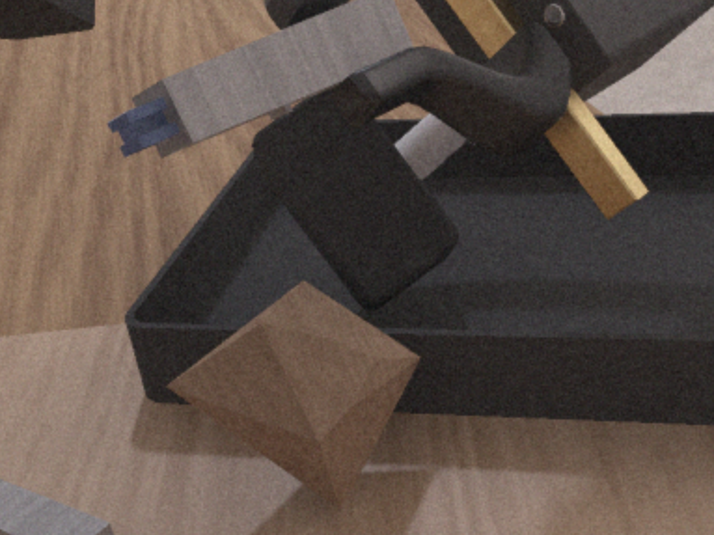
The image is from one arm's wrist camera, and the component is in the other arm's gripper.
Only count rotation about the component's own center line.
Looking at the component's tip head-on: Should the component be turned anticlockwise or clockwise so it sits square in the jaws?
anticlockwise
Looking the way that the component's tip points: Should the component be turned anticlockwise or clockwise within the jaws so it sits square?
clockwise
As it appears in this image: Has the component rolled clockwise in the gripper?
yes
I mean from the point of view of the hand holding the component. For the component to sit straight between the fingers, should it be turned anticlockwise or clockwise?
clockwise
